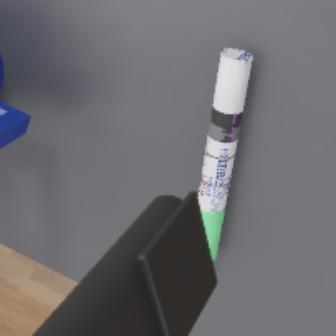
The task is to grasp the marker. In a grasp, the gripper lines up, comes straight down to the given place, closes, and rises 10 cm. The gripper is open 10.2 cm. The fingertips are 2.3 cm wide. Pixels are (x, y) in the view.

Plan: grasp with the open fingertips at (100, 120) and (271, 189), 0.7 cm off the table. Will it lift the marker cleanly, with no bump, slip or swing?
Yes.
